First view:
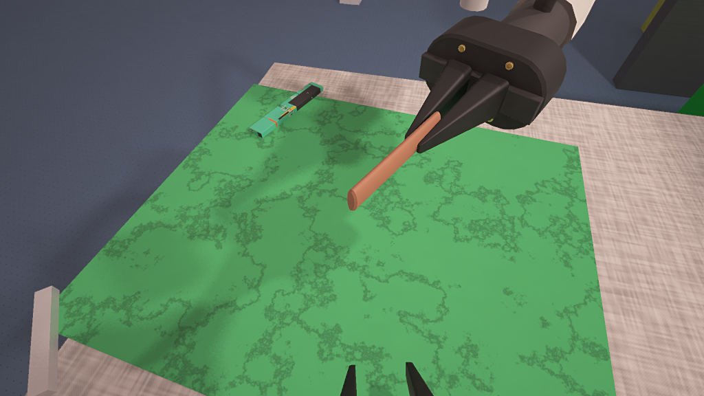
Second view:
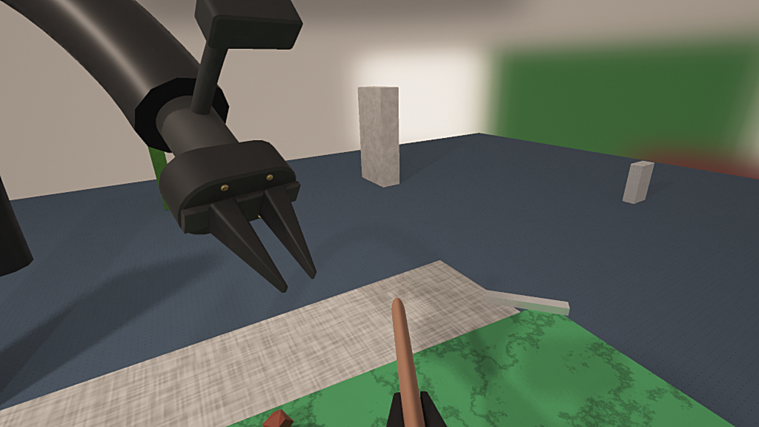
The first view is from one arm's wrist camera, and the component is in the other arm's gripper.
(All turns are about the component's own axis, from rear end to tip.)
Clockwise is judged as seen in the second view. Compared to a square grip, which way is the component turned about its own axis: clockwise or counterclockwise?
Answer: Counterclockwise

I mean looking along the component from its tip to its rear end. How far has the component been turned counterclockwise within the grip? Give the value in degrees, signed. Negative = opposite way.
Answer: -6
